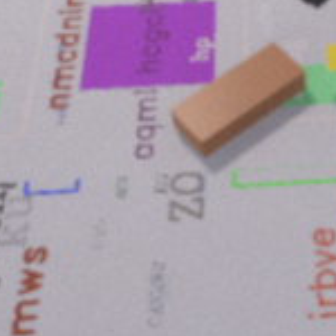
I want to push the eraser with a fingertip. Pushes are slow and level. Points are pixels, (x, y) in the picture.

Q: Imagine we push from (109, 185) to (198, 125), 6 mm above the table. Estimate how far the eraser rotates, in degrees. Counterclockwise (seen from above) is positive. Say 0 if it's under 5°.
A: 0
